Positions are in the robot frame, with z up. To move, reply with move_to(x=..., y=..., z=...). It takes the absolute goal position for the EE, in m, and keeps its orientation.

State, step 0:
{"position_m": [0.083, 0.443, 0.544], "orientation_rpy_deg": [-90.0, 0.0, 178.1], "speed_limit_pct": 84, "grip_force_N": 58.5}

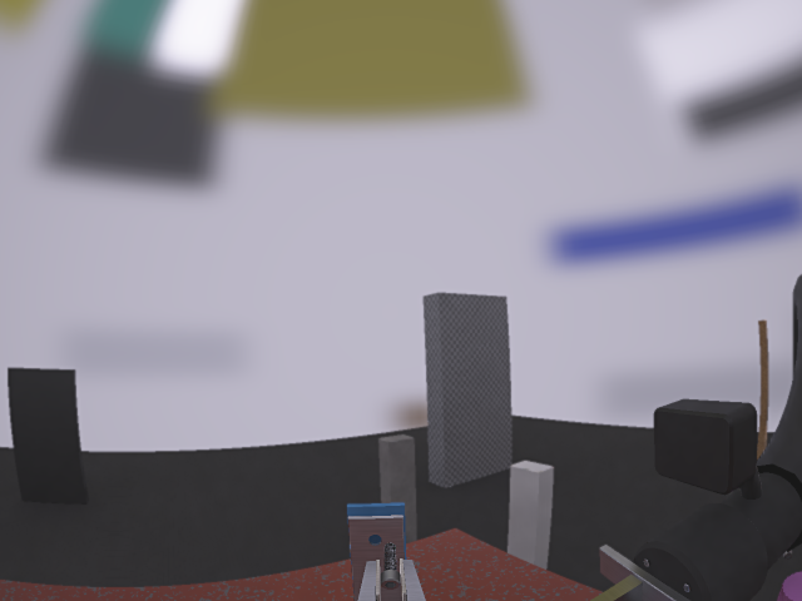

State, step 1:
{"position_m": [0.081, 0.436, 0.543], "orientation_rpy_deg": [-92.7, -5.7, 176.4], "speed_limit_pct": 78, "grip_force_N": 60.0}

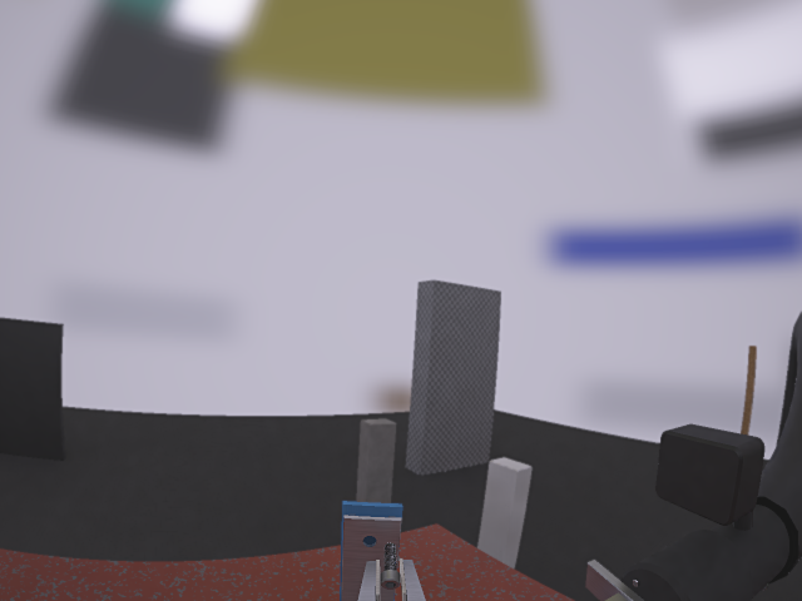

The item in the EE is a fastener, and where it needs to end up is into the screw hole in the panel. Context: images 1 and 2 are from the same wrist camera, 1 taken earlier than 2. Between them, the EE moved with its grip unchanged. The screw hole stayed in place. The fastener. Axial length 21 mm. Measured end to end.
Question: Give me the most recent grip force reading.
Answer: 60.0 N
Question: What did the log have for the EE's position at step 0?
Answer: [0.083, 0.443, 0.544]
